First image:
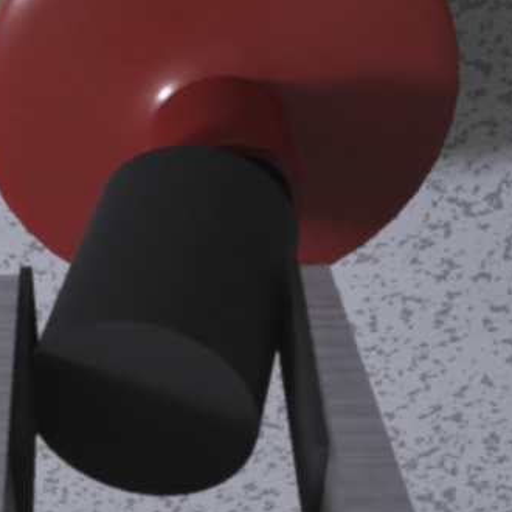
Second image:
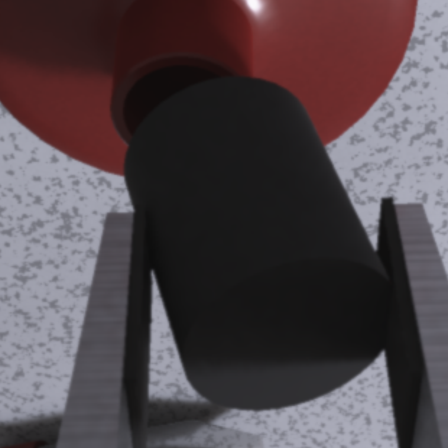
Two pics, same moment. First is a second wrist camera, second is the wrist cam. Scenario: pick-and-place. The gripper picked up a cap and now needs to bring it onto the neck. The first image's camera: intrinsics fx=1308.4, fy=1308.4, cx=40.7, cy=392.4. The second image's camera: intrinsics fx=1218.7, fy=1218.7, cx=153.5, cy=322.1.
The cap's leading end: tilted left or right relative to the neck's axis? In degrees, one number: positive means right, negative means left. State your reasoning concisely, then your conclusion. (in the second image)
Leading end at (218, 155)
20 mm back along its center line: (269, 285)
If it were straight, that would be at (217, 290)
The difference has a component of 52.0 px right
At about 10.22 px/mm, that's 52.0 / 10.22 = 5.1 mm
Its back end leans asin(5.1 / 20) = 15° that way, so its leading end points left
So: -15
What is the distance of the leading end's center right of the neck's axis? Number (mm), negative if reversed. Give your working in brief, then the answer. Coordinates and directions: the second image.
Leading end at (218, 155), neck at (182, 113)
Gap along the axis ≈ 5.8 mm
Pushed straight on, it lands at (218, 120)
Its miss has a component of 36.4 px right
Scale that way ≈ 8.97 px/mm
Offset = 36.4 / 8.97 = 4.1 mm
So: +4.1
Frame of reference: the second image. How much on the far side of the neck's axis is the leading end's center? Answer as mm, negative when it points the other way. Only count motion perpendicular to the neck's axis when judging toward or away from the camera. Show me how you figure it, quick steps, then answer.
The second image: leading end at (218, 155), neck at (182, 113)
The first image: leading end at (195, 231), neck at (229, 206)
Let g be the gap along the axis, d the offset away from the second image's camera, and s the offset to the right in the second image
s ≈ 4.1 mm
In the second image it looks 4.3 mm out along the axis: 0.63 g + 0.77 d - 0.02 s = 4.3
In the first image it looks 1.9 mm out along the axis: 0.59 g - 0.79 d - 0.17 s = 1.9
Solving: g = 5.7 mm, d = 1.0 mm
So: +1.0
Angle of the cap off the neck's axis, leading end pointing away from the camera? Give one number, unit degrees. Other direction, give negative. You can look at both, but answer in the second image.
+1
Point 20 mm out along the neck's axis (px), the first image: (248, 329)
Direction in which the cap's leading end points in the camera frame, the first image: [0.27, -0.67, 0.69]
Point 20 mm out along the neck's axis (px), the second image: (177, 241)
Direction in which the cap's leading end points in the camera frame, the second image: [-0.22, -0.73, 0.65]
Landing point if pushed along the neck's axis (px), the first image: (191, 199)
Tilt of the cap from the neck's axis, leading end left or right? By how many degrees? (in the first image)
Right, 15 degrees
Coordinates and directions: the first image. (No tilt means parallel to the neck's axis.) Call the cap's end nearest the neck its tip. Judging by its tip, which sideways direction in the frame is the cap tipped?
Right
